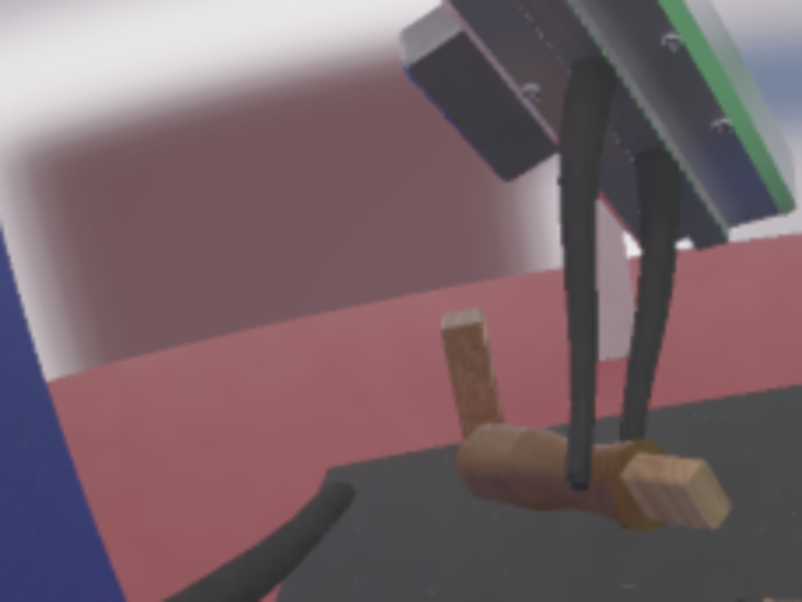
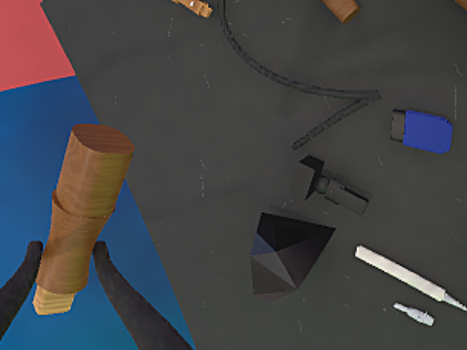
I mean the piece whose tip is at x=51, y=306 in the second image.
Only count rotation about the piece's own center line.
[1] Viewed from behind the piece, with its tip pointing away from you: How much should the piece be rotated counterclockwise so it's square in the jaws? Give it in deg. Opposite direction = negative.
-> -20
